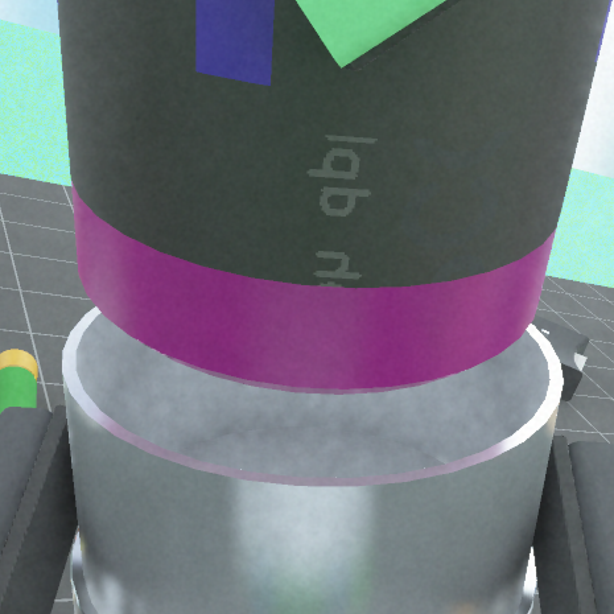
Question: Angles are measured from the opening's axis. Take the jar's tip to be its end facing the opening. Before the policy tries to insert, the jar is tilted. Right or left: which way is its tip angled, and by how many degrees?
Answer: Left, 2.2 degrees
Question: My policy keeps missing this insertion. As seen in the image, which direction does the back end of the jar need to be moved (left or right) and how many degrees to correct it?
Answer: Left, 2.2 degrees
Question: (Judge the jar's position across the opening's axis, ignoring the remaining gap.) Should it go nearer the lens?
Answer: Yes
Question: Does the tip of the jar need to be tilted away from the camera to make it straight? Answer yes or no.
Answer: no
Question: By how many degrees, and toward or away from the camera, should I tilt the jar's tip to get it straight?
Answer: 5.7 degrees, toward the camera.
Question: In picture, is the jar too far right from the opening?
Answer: No
